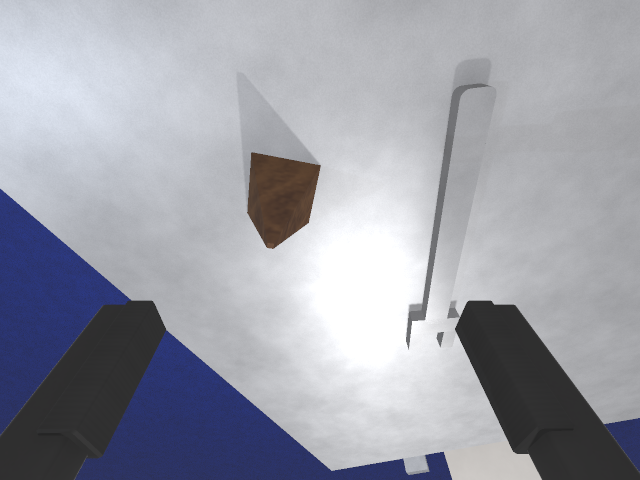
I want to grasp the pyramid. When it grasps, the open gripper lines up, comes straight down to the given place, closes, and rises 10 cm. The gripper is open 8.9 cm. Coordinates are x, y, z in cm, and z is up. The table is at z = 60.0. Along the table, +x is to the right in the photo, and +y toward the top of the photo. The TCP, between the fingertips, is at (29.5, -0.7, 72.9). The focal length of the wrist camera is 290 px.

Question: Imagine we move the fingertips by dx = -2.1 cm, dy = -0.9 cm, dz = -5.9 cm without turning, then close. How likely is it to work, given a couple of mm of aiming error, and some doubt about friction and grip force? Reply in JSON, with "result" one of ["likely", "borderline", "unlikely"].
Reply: {"result": "unlikely"}
